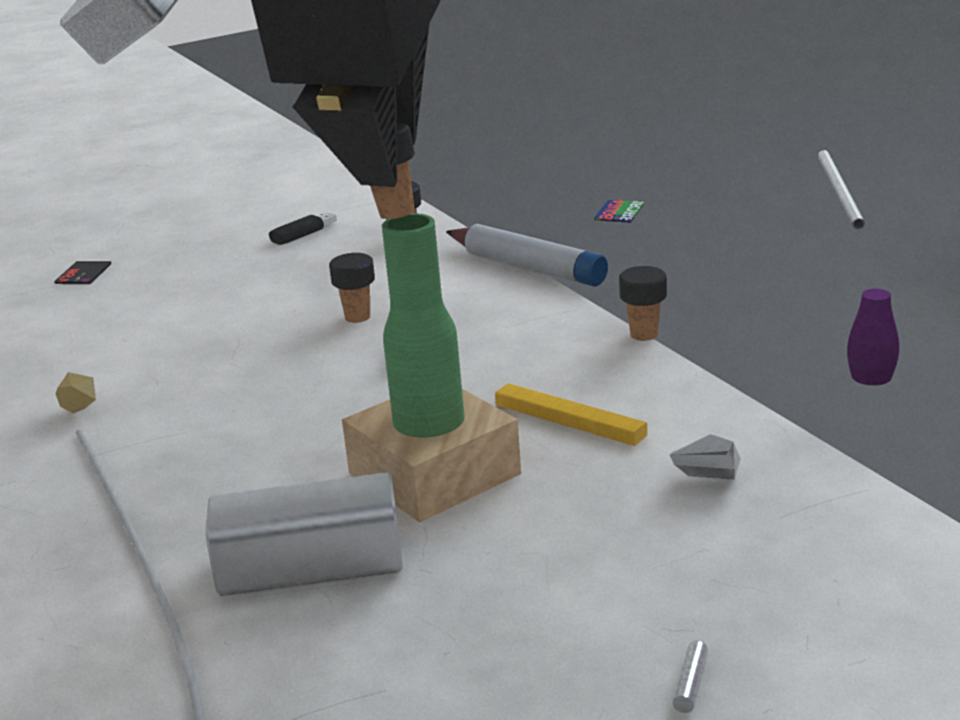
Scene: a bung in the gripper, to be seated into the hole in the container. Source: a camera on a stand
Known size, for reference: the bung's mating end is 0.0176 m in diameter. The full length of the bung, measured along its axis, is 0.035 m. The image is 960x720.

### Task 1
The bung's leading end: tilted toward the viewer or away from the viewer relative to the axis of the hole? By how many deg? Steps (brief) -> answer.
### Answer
If it were straight, the bung would be seen about 69° from end-on
It's seen about 76° from end-on
Its upper end leans 76 - 69 = 7° away from the viewer, so its leading end points toward the viewer
Final answer: Toward, 7 degrees
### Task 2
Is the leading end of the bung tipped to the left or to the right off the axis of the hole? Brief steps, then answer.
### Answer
Leading end at [397, 213]
10 mm back along its center line: [392, 190]
If it were straight, that would be at [394, 190]
The difference has a component of 2.7 px to the left
At about 2.46 px/mm, that's 2.7 / 2.46 = 1.1 mm
Its upper end leans asin(1.1 / 10) = 6° that way, so its leading end points to the right
Final answer: Right
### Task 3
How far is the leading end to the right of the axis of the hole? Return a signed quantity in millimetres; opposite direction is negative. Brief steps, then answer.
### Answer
Leading end at [397, 213], hole at [408, 222]
Gap along the axis ≈ 4.2 mm
Pushed straight in, it lands at [398, 223]
Its miss has a component of 9.7 px to the left
Scale that way ≈ 2.43 px/mm
Offset = 9.7 / 2.43 = 4.0 mm
Final answer: -4.0
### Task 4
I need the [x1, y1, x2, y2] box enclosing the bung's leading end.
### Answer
[380, 208, 414, 219]
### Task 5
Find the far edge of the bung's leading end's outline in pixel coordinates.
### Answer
[397, 209]
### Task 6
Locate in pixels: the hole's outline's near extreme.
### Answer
[409, 230]
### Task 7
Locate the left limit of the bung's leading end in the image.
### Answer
[380, 217]
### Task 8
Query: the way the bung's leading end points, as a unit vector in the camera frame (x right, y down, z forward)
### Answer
[0.19, 0.92, 0.35]
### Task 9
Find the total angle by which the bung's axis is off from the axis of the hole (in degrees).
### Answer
9 degrees
